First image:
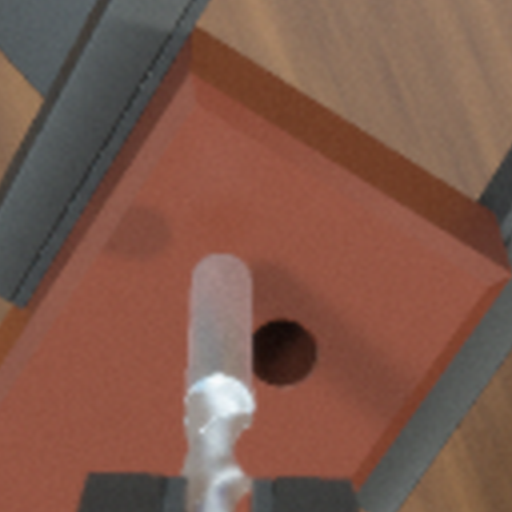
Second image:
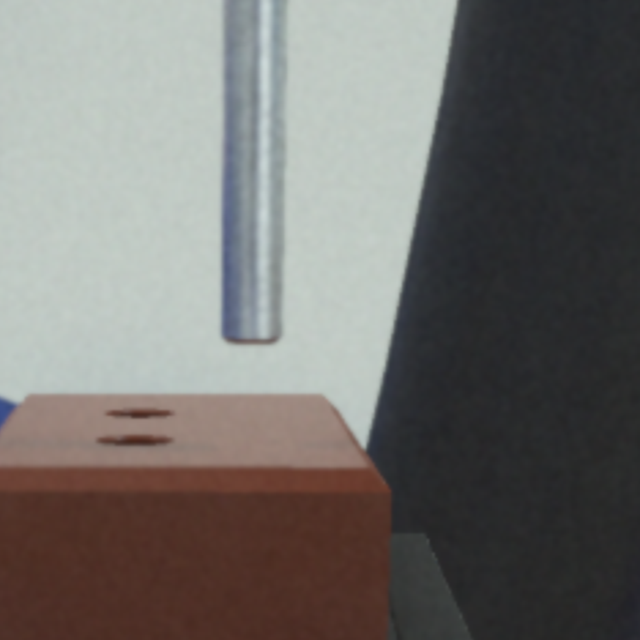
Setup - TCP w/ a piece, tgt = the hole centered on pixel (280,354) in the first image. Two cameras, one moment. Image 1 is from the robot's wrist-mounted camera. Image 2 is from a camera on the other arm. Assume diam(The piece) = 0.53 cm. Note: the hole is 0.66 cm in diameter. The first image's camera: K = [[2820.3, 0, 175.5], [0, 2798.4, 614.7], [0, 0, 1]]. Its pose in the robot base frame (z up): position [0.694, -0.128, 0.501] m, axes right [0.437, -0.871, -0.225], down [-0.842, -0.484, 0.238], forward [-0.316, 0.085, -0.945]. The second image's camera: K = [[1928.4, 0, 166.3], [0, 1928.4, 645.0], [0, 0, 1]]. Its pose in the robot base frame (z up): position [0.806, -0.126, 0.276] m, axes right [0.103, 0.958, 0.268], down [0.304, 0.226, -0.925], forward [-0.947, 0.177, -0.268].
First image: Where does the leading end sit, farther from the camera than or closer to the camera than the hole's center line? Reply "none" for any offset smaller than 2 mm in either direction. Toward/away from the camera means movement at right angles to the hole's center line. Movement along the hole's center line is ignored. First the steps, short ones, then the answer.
The first image: leading end at (221, 280), hole at (280, 354)
The second image: leading end at (251, 342), hole at (135, 440)
Let g be the gap along the axis, d the offset away from the first image's camera, and s the offset to the right in the first image
s ≈ -5.3 mm
In the first image it looks -6.9 mm out along the axis: 0.33 g + 0.94 d + 0.03 s = -6.9
In the second image it looks 8.3 mm out along the axis: 0.99 g + 0.11 d - 0.07 s = 8.3
Solving: g = 9.2 mm, d = -10.4 mm
=> Closer

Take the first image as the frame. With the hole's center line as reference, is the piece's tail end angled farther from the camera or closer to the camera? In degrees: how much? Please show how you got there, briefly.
If it were straight, the piece would be seen about 18° from end-on
It's seen about 18° from end-on
Its tail end leans 18 - 18 = 0°
=> 0°

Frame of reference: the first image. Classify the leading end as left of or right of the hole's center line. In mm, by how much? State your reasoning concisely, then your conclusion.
Leading end at (221, 280), hole at (280, 354)
Gap along the axis ≈ 9.2 mm
Pushed straight in, it lands at (221, 249)
Its miss has a component of 57.5 px left
Scale that way ≈ 10.84 px/mm
Offset = 57.5 / 10.84 = 5.3 mm
=> Left, 5.3 mm
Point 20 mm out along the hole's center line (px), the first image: (284, 429)
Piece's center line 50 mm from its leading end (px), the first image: (217, 488)
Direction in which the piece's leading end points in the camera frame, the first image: [0.02, -0.41, 0.91]
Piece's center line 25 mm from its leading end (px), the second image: (255, 38)
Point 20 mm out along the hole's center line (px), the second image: (134, 212)
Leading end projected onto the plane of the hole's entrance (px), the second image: (250, 449)
